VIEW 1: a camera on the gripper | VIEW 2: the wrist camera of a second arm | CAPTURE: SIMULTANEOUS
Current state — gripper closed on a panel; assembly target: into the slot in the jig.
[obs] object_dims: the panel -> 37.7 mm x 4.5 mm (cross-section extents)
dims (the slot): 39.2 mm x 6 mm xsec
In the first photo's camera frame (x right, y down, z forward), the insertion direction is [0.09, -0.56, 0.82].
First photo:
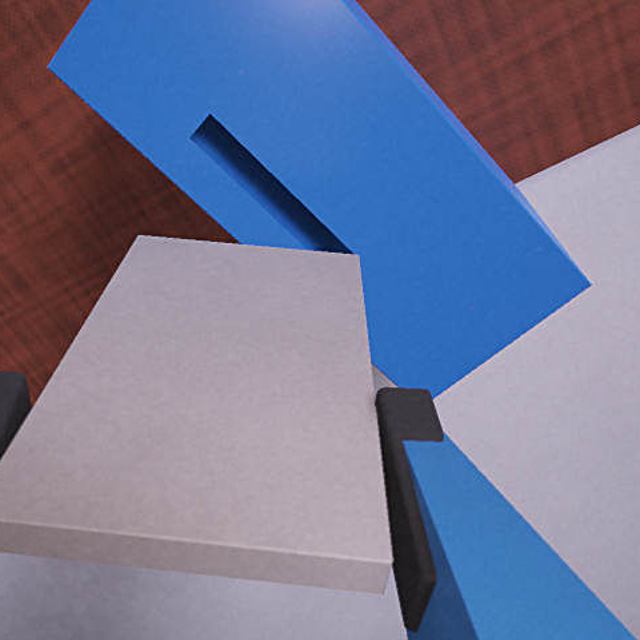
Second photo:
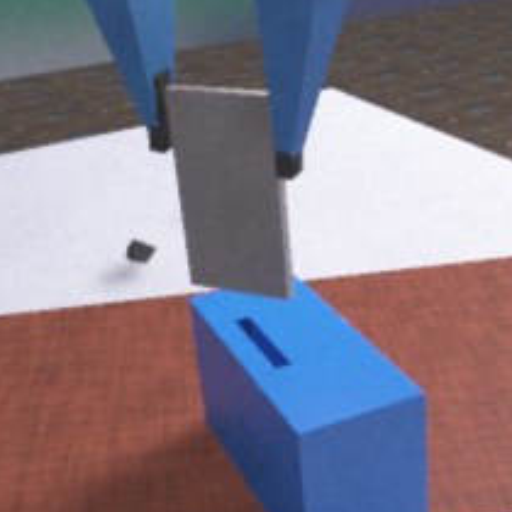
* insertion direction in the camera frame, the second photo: [0.06, 0.90, 0.43]
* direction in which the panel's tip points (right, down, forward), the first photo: [0.09, -0.56, 0.82]
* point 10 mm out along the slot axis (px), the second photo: (259, 315)
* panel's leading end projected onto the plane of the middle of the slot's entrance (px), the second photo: (248, 344)
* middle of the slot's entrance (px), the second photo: (261, 341)
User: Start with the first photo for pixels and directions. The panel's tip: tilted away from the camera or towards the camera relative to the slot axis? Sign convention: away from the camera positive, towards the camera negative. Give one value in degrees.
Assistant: 0
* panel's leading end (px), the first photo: (247, 256)
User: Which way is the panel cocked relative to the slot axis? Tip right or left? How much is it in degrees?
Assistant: 0°
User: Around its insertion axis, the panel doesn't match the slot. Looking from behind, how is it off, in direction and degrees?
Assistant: Counter-clockwise by 39°
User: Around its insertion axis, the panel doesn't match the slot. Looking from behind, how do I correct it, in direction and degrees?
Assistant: Clockwise by 39°
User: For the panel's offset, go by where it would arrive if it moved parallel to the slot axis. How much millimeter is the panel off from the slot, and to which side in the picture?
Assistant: 3.0 mm to the left
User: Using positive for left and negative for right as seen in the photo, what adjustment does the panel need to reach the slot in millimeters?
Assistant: -3.0 mm
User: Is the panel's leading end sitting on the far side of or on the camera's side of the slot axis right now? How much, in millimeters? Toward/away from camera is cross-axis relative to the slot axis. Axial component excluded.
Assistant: far side, 3.9 mm
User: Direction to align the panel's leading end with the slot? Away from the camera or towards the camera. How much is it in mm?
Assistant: towards, 3.9 mm
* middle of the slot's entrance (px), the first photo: (276, 199)
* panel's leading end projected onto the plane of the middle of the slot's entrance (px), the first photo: (257, 215)
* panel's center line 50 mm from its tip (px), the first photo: (206, 431)
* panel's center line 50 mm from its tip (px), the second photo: (226, 147)
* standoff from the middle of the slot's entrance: 20.9 mm
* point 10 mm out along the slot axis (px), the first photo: (273, 217)
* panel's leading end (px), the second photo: (241, 290)
